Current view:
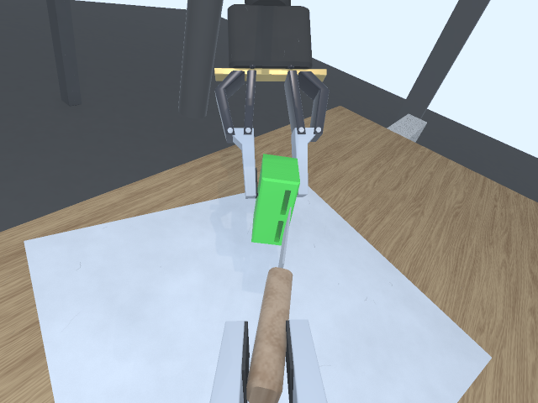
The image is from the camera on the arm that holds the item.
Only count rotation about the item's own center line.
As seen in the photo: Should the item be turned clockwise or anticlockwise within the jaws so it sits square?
anticlockwise

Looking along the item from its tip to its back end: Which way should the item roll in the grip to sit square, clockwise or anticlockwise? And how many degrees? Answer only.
clockwise, 11.1°

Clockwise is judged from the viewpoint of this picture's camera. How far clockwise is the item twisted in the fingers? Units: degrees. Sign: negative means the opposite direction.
+11.1

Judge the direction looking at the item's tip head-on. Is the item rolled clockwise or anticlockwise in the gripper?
anticlockwise
